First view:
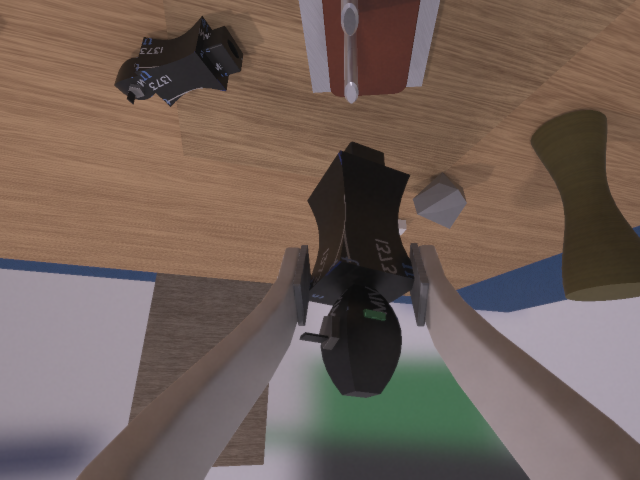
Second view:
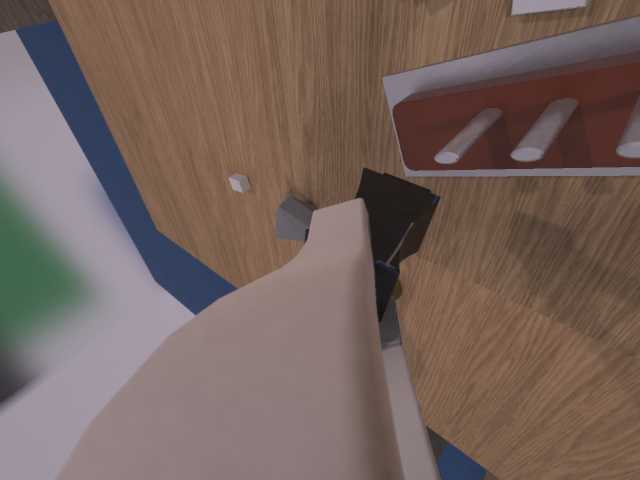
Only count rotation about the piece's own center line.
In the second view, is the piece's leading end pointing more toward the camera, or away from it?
Away
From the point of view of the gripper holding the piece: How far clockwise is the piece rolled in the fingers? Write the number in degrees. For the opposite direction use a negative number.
29
